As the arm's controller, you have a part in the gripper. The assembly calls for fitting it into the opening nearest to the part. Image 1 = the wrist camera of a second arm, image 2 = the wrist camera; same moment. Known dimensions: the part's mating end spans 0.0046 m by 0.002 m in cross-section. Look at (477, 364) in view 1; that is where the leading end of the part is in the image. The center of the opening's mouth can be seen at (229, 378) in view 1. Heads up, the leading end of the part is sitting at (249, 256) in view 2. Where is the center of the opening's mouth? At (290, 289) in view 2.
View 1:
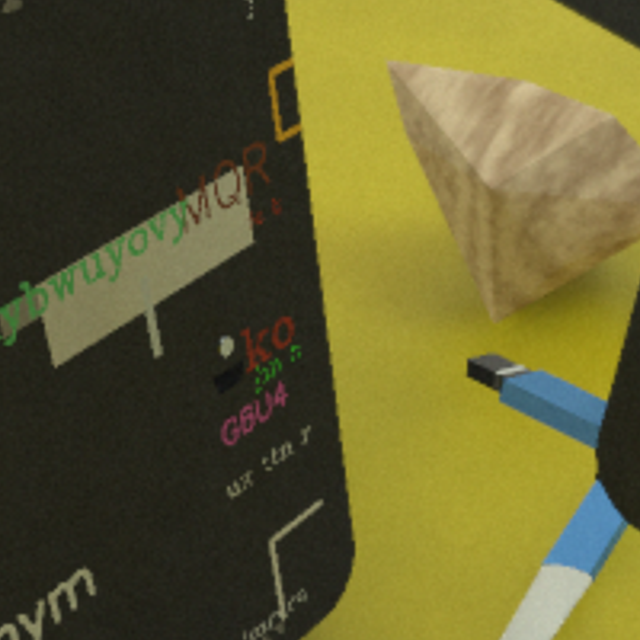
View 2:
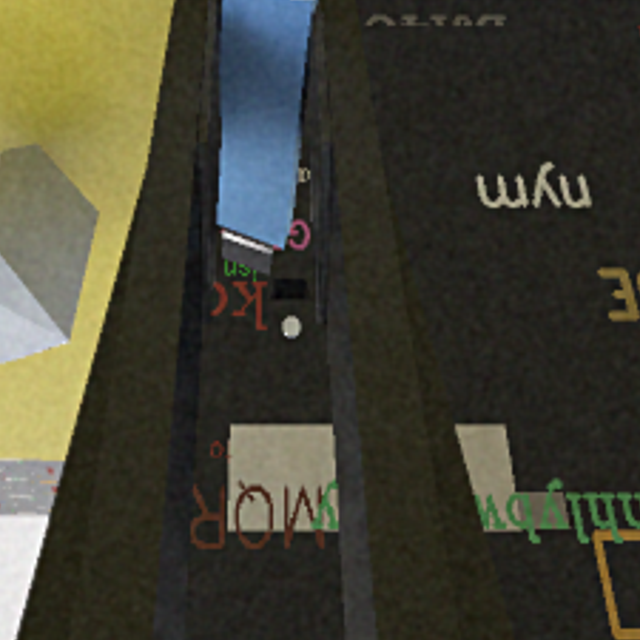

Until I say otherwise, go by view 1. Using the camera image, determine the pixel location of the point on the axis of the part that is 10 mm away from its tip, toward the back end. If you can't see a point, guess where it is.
(559, 404)

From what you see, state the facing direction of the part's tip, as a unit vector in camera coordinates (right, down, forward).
[-0.81, -0.44, 0.40]

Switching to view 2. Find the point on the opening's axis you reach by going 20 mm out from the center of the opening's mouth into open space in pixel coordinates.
(293, 211)

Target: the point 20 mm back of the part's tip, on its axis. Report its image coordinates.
(260, 118)

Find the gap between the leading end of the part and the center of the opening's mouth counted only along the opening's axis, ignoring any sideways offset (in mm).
29.9 mm

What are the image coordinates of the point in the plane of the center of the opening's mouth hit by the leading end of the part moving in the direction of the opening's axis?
(252, 371)

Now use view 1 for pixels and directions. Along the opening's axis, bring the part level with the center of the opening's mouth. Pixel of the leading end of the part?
(245, 291)

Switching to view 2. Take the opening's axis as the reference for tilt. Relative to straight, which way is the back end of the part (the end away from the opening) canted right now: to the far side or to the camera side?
Far side

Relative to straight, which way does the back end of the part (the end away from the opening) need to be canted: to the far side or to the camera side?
Camera side

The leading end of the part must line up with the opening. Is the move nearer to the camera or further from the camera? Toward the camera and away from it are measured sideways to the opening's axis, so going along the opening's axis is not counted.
further

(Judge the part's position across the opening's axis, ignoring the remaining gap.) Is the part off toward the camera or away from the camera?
toward the camera

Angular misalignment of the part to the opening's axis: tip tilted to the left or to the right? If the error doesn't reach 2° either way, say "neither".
left

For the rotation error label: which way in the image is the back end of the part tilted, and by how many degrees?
Right, 3.0°

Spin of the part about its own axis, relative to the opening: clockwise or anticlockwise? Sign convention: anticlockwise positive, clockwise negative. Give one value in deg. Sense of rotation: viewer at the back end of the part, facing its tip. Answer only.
-19.1

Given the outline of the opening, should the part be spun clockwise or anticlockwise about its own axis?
anticlockwise

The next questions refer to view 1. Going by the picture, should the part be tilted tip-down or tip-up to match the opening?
tip-down

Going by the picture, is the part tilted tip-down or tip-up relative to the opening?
tip-up

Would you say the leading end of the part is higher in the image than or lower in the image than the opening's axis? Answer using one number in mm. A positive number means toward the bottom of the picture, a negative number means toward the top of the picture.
-9.2

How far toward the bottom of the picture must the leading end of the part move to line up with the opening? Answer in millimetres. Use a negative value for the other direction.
+9.2
